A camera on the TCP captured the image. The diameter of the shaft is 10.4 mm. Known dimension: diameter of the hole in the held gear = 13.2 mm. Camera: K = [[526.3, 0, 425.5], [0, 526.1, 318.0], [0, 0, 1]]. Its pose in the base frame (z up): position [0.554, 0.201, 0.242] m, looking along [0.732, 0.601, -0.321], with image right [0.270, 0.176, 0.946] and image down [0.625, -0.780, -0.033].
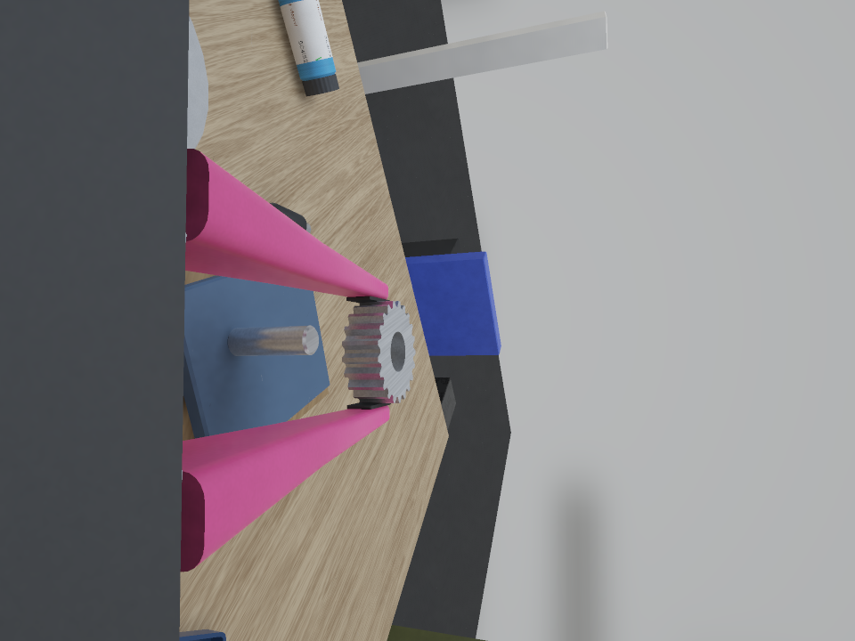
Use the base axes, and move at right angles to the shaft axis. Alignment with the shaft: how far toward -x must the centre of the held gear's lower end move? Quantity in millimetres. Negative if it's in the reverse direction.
2.3

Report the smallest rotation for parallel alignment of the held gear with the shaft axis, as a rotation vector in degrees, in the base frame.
[0, 0, 0]

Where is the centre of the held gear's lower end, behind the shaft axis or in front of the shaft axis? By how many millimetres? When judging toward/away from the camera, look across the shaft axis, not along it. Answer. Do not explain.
0.4 mm in front

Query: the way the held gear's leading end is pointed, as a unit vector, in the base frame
[-0.01, 0.00, -1.00]
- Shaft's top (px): (312, 340)
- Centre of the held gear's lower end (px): (365, 352)
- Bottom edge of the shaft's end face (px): (312, 352)
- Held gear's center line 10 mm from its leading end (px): (392, 351)
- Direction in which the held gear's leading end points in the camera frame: [-0.95, 0.03, 0.31]
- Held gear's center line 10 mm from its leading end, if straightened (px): (392, 351)
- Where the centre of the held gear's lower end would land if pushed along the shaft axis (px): (312, 352)
